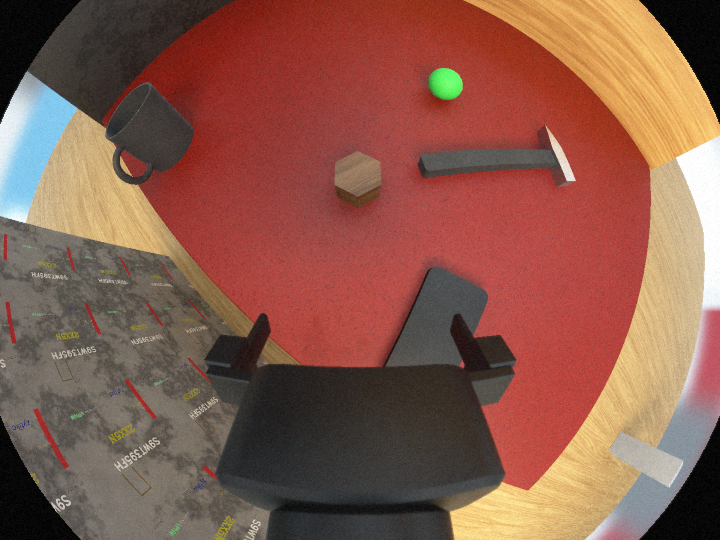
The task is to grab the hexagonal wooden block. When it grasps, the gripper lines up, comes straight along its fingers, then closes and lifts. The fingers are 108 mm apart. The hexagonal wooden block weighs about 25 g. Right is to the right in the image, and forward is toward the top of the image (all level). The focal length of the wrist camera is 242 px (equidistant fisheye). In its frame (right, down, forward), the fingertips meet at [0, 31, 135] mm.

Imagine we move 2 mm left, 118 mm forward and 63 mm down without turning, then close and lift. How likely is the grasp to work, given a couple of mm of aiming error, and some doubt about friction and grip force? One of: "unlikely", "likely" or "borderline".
likely
